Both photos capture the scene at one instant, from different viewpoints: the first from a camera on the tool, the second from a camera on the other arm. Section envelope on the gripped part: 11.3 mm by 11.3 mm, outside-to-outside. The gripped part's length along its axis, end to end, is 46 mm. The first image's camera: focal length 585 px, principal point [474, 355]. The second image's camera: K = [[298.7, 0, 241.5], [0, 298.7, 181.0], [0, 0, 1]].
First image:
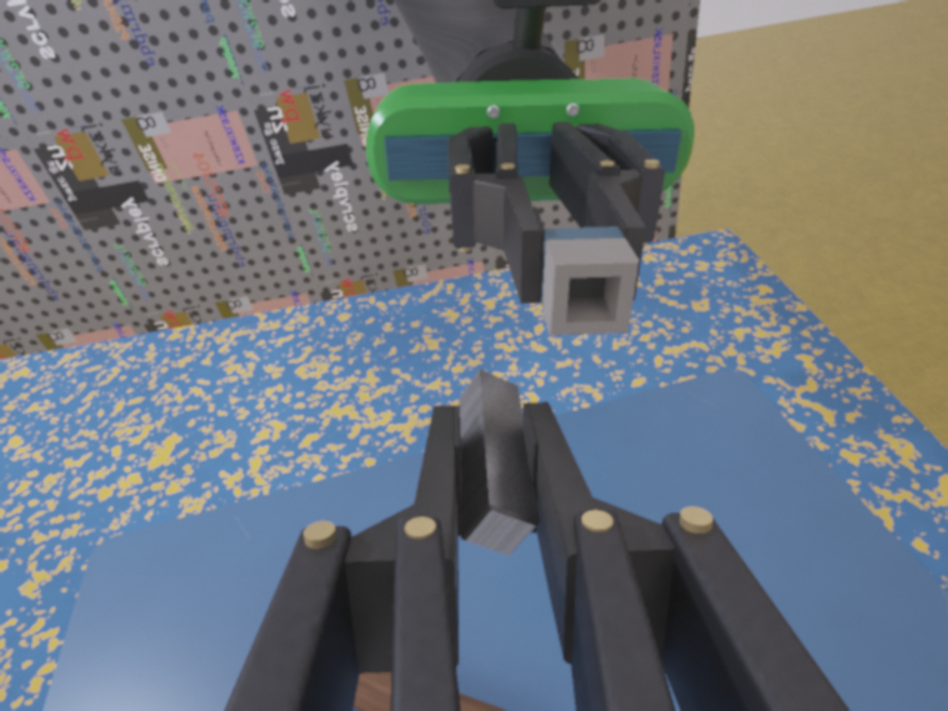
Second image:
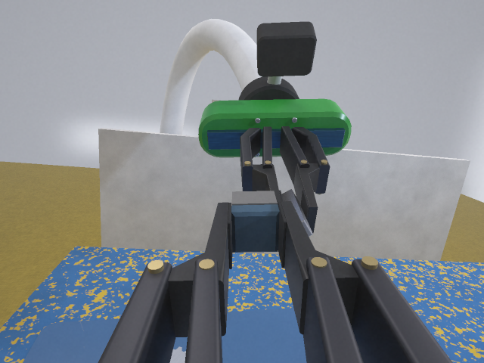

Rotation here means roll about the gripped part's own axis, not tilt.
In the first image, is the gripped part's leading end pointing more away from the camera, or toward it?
Away
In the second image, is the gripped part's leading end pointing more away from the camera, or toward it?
Toward
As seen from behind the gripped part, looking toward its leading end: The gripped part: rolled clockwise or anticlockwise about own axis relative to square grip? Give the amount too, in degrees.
30° clockwise
